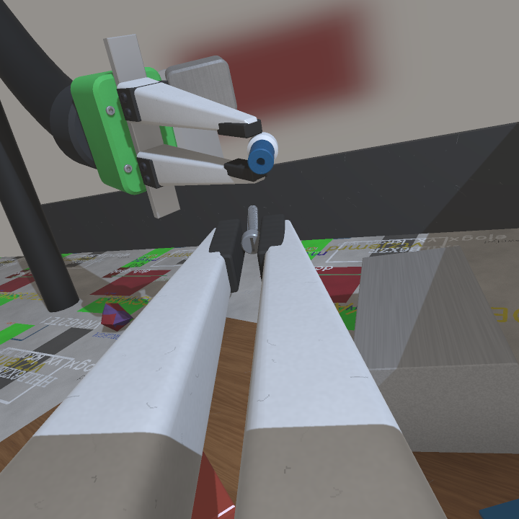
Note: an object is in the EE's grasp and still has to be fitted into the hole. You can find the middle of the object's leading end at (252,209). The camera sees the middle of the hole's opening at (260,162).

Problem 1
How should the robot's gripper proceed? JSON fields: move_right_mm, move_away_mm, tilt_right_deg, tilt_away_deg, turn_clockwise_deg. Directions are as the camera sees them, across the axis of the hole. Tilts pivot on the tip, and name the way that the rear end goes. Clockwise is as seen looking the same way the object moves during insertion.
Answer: {"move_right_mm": 0.1, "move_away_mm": 0.2, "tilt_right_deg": -3, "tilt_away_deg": 1, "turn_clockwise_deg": 0}
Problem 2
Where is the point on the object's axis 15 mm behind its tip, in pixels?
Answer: (252,231)
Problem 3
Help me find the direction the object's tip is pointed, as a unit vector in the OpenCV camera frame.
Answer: [-0.02, -0.49, 0.87]
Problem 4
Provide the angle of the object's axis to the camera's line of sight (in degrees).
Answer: 22 deg
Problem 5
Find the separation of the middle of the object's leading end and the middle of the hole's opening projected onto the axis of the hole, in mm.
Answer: 49.4 mm
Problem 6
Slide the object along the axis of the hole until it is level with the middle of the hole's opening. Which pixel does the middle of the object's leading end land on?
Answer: (260,161)
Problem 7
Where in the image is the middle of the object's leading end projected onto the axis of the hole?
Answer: (253,210)
